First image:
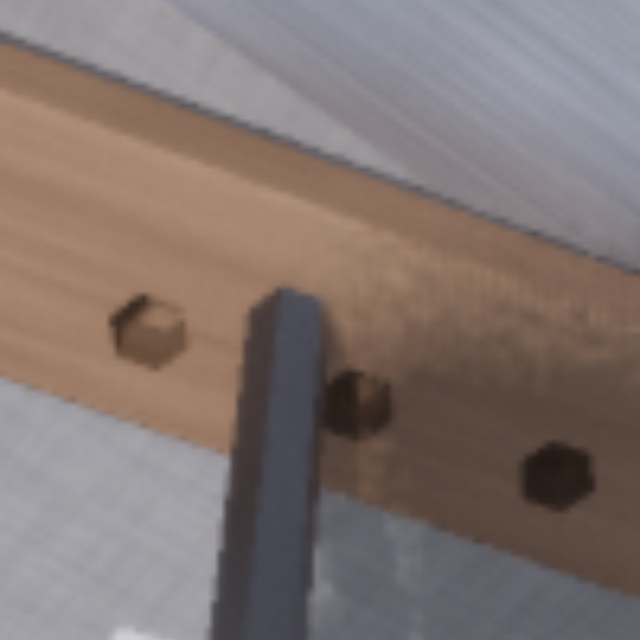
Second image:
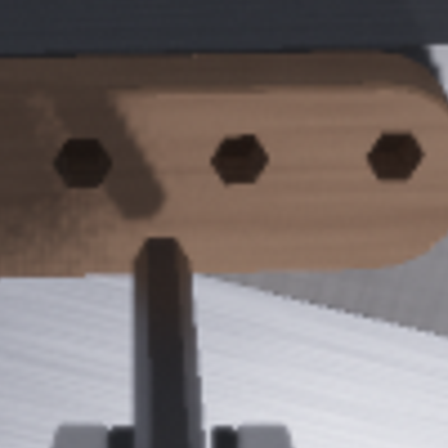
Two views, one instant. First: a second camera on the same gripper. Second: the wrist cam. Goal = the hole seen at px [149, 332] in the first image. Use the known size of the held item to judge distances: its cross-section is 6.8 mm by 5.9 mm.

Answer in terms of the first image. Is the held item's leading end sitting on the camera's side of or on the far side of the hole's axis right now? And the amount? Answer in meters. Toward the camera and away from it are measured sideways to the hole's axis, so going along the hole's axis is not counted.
camera's side, 0.0070 m
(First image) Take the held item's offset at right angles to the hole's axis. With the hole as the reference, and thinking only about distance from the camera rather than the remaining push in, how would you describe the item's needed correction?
Further from the camera
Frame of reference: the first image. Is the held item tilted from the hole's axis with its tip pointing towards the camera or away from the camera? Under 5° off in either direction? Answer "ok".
towards
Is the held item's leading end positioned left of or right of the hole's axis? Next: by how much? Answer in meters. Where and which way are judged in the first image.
right, 0.0110 m
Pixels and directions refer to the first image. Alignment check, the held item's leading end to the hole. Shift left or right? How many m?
left, 0.0110 m
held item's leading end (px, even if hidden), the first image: [289, 320]
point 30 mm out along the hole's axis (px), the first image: [108, 507]
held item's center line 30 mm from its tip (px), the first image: [267, 545]
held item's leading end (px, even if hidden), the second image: [161, 260]
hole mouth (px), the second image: [239, 160]
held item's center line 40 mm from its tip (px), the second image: [167, 416]
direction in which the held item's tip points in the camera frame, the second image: [-0.03, -0.49, 0.87]
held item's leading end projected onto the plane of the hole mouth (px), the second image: [157, 230]
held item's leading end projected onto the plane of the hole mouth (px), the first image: [294, 279]
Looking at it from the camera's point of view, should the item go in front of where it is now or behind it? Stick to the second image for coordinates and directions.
front
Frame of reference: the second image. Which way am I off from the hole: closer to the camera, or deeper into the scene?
Deeper into the scene.
